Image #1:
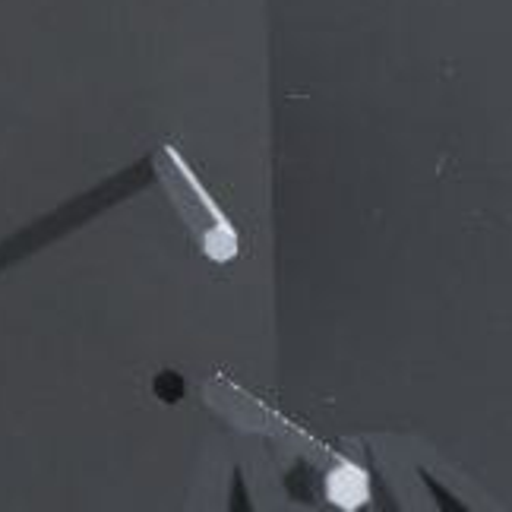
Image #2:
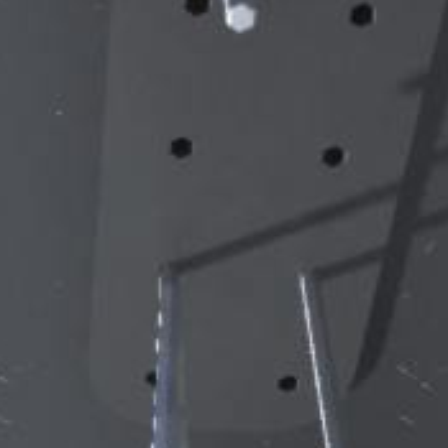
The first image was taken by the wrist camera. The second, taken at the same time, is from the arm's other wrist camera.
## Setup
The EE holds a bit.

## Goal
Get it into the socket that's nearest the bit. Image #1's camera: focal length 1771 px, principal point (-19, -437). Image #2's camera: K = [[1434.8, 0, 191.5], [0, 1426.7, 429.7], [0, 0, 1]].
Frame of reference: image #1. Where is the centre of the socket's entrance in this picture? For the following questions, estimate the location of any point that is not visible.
(168, 387)

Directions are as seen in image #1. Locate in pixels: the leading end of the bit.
(216, 391)

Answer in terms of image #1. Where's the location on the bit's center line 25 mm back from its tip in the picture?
(269, 430)

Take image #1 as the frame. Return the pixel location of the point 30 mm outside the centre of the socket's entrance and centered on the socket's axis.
(201, 477)

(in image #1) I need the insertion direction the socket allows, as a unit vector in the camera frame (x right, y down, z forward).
[0.00, 0.18, 0.98]

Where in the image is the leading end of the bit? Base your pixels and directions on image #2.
(170, 290)

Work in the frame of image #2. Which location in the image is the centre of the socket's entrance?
(182, 148)

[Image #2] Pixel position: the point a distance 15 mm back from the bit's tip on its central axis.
(167, 371)

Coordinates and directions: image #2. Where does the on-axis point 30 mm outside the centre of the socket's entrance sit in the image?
(190, 272)

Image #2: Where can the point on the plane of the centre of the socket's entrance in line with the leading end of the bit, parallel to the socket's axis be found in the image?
(165, 182)

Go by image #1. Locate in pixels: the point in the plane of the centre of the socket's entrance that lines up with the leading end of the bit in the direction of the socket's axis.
(185, 325)

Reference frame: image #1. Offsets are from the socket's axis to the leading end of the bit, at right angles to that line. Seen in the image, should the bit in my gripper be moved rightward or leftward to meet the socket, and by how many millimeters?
Leftward, 2.0 mm

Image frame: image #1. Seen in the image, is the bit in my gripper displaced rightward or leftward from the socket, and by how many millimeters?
Rightward, 2.0 mm

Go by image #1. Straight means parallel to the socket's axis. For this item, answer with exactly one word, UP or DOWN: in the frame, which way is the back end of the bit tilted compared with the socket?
UP

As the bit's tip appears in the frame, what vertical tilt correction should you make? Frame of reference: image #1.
Tip tilted up

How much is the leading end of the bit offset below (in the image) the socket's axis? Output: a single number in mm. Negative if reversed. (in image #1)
-6.5

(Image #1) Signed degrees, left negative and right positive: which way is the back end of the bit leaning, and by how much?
+3°

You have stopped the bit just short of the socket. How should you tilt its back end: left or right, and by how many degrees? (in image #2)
Right, 4°
